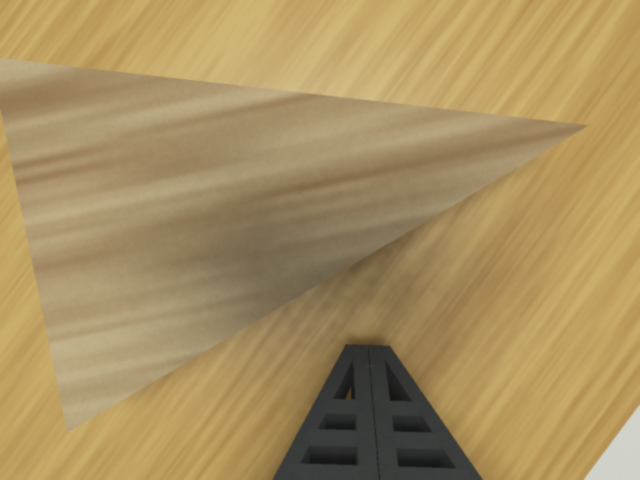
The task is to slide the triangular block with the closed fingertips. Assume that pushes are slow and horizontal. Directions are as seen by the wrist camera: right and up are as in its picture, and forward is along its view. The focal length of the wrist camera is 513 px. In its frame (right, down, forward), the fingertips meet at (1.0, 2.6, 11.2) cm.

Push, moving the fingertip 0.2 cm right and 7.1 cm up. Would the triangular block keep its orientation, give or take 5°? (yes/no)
no
